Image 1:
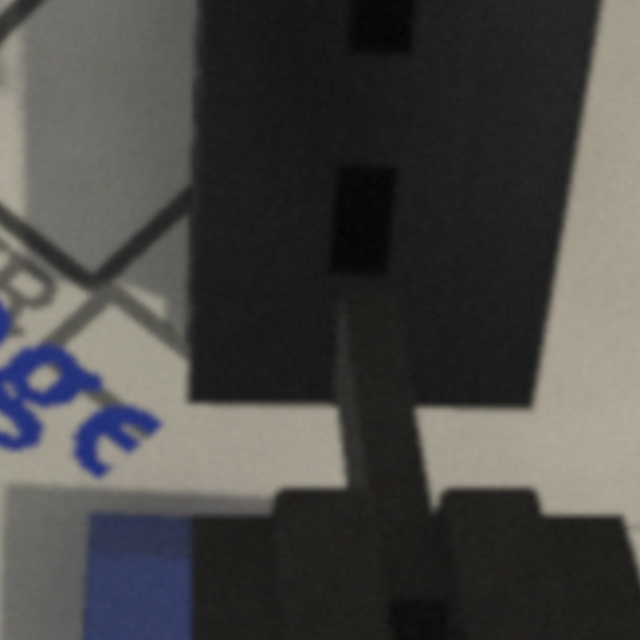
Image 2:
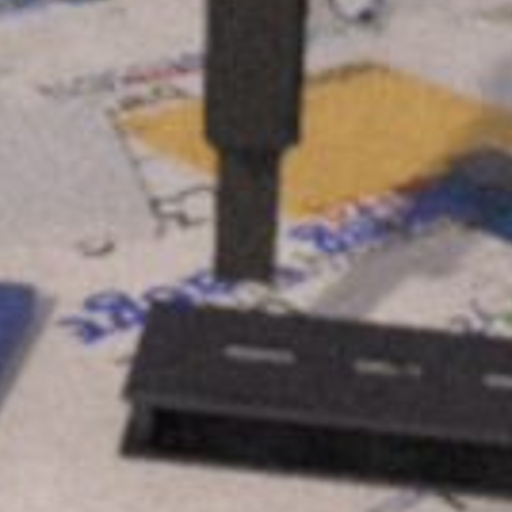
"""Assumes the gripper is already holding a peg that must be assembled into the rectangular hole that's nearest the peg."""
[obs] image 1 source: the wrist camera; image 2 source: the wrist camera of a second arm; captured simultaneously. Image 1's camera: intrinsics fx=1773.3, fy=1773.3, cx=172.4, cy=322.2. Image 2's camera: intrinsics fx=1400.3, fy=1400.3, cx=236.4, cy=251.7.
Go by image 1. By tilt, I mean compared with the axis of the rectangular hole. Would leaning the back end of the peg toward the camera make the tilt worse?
No
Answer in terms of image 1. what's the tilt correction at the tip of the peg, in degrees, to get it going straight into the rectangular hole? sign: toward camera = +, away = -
-2°
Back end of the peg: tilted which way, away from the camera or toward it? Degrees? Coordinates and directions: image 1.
Away from the camera, 2°
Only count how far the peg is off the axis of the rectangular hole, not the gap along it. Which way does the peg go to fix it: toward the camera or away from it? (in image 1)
Toward the camera, 3.6 mm.
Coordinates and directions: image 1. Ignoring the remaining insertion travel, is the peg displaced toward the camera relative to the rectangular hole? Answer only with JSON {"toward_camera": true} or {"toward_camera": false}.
{"toward_camera": false}
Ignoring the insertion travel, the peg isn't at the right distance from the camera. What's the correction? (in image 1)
Bring it closer to the camera.
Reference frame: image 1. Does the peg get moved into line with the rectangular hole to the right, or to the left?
right
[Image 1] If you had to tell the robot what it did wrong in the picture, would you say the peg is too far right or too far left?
I'd say it's too far left.
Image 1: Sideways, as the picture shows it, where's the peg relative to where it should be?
Too far left
